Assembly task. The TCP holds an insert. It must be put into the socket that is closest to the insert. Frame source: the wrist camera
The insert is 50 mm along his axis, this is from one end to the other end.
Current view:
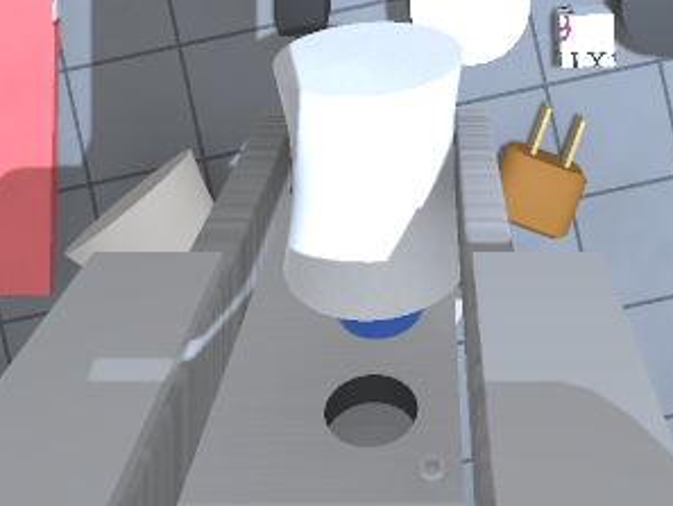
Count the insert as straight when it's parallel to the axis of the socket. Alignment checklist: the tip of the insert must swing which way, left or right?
left
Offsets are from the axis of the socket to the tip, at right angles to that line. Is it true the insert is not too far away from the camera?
Yes
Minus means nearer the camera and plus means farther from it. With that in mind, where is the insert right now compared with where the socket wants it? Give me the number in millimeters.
-1.7 mm
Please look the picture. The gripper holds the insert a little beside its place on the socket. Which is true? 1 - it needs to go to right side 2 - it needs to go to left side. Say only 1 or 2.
2
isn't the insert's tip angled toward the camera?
no
